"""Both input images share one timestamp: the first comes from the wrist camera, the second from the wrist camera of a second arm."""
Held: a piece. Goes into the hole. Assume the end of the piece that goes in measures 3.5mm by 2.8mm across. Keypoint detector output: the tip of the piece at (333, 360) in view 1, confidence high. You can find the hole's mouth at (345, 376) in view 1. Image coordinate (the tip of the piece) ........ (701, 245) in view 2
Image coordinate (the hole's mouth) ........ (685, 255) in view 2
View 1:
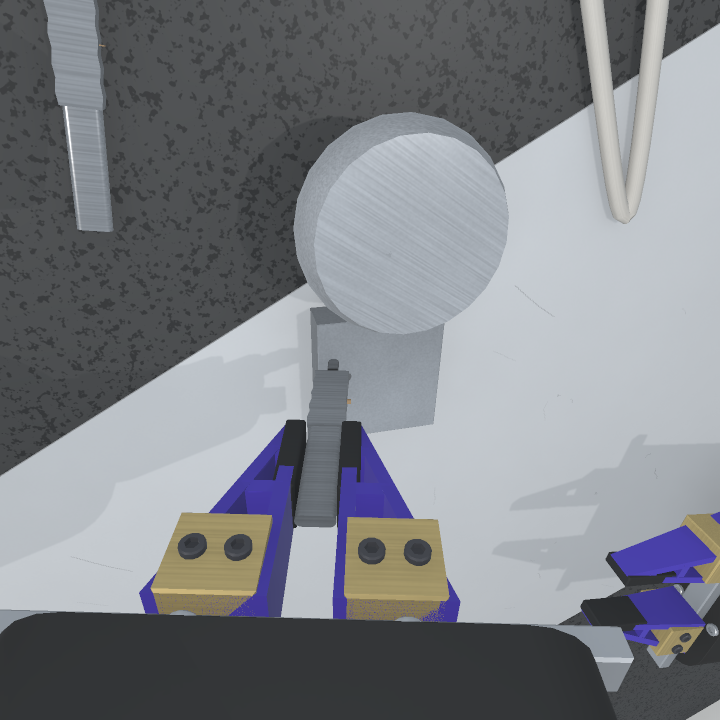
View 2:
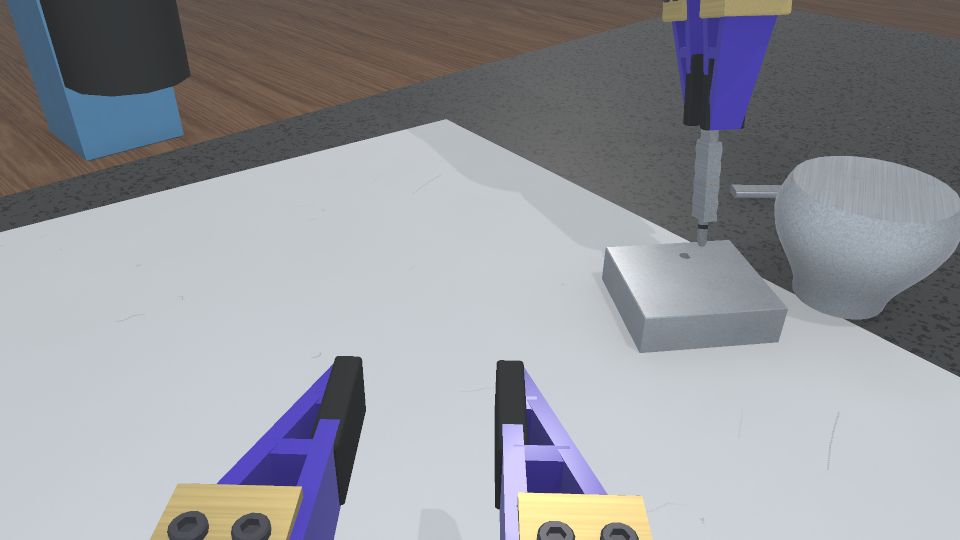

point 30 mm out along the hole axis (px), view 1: (368, 431)
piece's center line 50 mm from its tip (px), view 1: (321, 465)
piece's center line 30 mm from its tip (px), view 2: (707, 160)
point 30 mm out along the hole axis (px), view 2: (700, 176)
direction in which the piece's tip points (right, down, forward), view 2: [0.03, 0.95, 0.31]
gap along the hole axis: 1.1 mm
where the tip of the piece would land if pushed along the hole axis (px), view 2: (701, 248)
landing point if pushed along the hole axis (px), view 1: (333, 359)

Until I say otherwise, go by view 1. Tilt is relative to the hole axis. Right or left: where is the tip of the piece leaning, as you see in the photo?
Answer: right

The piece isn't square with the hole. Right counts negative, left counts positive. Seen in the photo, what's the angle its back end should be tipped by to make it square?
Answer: -14°

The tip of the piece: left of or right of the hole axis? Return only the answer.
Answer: left

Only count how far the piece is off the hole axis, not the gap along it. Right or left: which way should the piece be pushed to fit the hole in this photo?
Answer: It should be pushed to the right.

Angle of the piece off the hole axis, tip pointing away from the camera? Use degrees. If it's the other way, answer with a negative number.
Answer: +5

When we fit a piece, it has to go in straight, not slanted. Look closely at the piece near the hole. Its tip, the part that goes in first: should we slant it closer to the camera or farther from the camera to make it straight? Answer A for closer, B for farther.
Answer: A

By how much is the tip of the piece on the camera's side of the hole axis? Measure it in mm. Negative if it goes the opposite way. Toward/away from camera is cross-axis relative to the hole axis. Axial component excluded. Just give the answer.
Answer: +8.4
